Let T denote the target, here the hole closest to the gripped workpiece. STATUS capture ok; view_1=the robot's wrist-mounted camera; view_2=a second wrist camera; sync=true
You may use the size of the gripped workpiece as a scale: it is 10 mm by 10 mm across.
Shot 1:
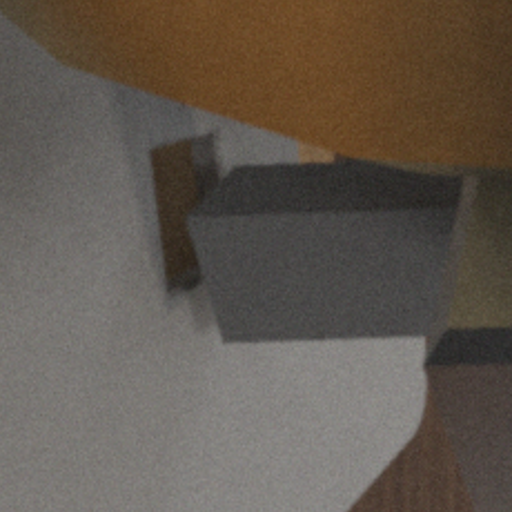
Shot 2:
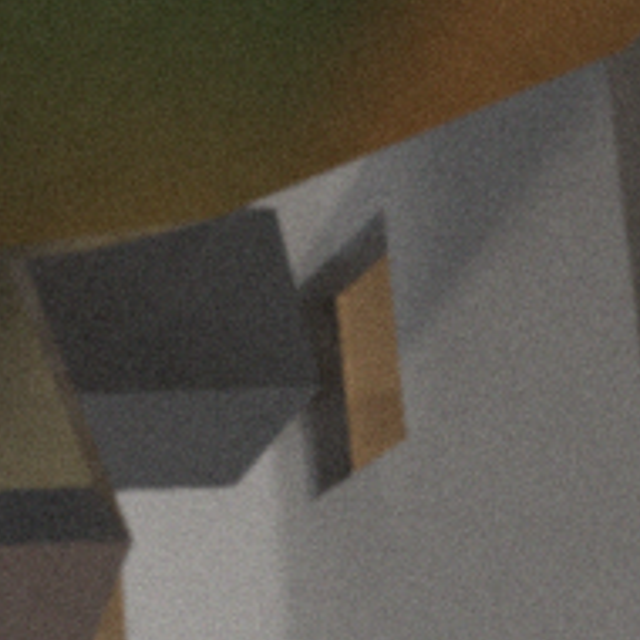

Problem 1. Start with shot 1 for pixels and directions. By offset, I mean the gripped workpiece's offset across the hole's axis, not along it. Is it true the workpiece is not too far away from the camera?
Yes
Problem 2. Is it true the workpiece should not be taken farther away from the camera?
No
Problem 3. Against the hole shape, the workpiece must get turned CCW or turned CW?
CW
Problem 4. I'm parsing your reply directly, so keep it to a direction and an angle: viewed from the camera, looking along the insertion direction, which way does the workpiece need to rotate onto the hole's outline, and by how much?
clockwise 12°
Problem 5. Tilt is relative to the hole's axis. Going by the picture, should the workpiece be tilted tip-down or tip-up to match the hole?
tip-up
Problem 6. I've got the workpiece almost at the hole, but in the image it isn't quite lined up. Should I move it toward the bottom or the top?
top
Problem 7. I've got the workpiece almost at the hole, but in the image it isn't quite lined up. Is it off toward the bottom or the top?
bottom
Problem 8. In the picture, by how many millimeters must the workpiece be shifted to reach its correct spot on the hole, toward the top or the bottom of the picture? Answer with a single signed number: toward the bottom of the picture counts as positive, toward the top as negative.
-3 mm
